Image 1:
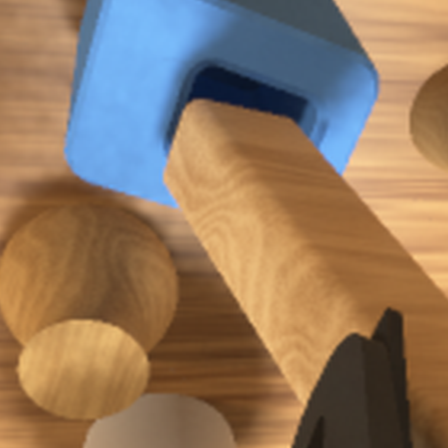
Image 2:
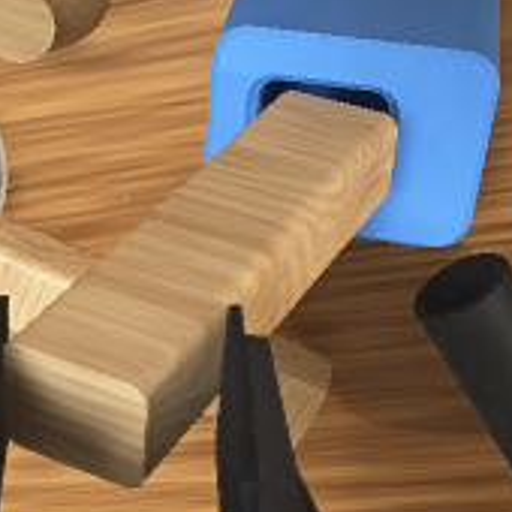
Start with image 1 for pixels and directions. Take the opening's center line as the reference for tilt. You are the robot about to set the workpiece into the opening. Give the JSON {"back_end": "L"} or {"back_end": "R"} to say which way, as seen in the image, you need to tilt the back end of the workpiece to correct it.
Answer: {"back_end": "L"}
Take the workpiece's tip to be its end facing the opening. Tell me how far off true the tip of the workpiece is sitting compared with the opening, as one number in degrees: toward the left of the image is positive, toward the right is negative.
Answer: 14°
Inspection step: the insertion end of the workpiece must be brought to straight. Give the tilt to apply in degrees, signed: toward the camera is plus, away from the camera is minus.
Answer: -9°
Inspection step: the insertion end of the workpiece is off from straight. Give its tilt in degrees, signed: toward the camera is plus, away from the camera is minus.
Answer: 9°
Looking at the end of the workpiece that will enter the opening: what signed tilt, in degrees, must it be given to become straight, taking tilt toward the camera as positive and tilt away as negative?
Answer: -9°
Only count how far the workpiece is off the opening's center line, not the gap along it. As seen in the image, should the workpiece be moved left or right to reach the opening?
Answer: Right
